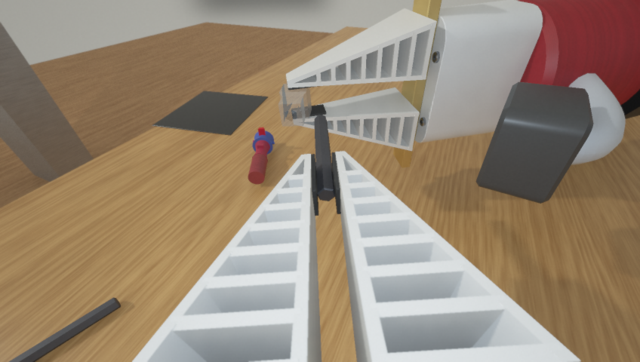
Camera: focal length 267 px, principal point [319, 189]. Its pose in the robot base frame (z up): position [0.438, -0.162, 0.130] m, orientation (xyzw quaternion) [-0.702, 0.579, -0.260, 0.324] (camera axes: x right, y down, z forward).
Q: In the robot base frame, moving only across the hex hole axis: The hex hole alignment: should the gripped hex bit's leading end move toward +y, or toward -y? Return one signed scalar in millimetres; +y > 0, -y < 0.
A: 15
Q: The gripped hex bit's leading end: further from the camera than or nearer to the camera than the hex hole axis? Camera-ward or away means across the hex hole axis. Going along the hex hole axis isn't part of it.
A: Nearer
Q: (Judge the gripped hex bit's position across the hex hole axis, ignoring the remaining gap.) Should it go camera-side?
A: No.
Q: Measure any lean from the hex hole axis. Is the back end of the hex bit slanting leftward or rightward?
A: It slants rightward.
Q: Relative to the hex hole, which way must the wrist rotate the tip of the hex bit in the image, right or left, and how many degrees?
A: Right, 7 degrees
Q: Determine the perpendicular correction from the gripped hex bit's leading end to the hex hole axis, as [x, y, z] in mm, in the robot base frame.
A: [-1.4, 15.2, -1.6]
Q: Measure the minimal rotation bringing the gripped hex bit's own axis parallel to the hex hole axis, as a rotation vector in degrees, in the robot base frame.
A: [0, -1, -8]
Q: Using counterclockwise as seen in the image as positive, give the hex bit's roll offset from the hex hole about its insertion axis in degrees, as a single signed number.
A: 12
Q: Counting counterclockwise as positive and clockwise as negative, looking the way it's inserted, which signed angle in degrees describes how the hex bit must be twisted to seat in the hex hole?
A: -12°
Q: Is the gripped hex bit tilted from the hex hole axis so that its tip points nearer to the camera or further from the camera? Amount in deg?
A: 3° further
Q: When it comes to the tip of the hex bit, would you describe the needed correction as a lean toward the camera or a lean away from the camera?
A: Toward
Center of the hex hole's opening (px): [291, 115]
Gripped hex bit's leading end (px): [320, 120]
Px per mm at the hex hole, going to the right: 2.1
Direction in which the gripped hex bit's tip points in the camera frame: [-0.03, -0.66, 0.75]
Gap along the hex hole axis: 6 mm
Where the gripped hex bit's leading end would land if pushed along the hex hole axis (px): [321, 113]
